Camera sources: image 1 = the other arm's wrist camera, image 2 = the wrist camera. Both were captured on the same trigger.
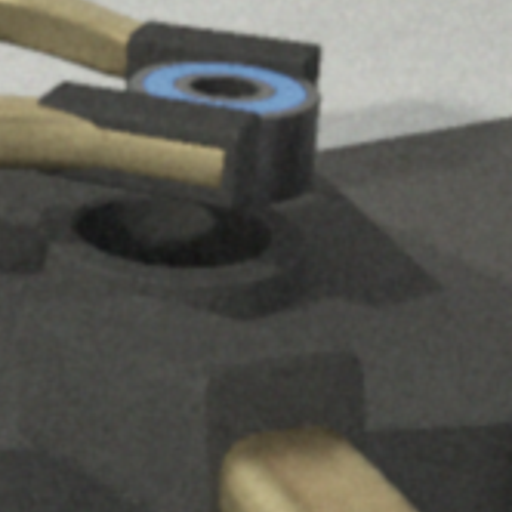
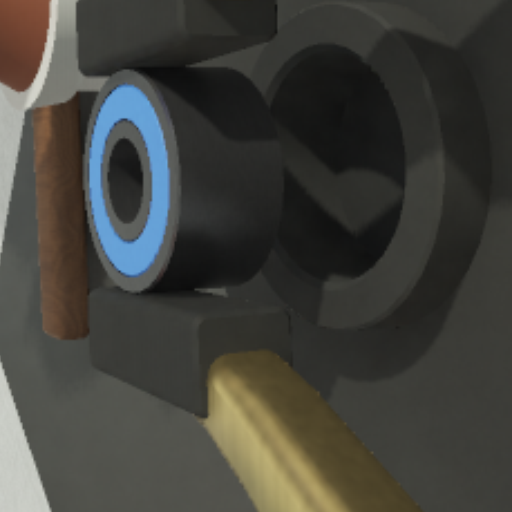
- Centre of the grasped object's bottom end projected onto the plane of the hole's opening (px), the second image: (288, 174)
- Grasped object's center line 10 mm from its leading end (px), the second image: (142, 180)
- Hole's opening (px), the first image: (170, 227)
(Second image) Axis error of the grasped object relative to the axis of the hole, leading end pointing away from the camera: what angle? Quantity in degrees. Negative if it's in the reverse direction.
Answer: 0
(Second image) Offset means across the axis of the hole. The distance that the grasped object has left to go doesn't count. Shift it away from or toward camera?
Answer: Toward
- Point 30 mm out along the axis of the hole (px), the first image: (185, 21)
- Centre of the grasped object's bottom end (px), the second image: (220, 177)
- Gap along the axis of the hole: 9.3 mm
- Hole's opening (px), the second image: (318, 167)
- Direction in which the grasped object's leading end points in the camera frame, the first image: [-0.02, 0.96, 0.28]
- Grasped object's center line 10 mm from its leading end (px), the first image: (223, 102)
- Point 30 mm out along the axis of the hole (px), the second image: (72, 176)
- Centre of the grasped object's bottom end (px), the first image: (217, 171)
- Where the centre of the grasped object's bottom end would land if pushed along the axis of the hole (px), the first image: (212, 233)
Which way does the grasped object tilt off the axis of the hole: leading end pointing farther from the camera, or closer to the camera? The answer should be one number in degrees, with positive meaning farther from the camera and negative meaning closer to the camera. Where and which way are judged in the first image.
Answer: 0
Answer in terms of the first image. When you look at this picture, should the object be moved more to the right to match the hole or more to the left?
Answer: left
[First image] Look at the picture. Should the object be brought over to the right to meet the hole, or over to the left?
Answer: left
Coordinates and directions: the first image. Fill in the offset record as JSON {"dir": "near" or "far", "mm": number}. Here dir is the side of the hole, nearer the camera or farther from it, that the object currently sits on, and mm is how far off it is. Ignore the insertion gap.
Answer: {"dir": "near", "mm": 0.9}
